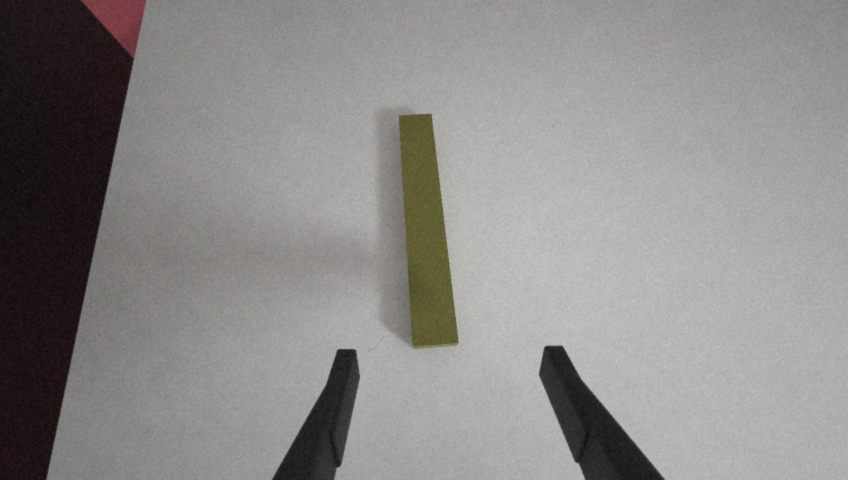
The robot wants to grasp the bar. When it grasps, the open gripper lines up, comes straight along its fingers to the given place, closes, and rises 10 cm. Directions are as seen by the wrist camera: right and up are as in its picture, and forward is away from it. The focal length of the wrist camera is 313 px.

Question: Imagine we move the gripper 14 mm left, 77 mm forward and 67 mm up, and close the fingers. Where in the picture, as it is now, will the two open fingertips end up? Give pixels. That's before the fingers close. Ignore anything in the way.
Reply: [361, 216] and [476, 214]

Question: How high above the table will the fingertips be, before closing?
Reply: 13 mm

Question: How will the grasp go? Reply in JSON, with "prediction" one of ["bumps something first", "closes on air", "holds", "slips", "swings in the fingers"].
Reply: {"prediction": "holds"}
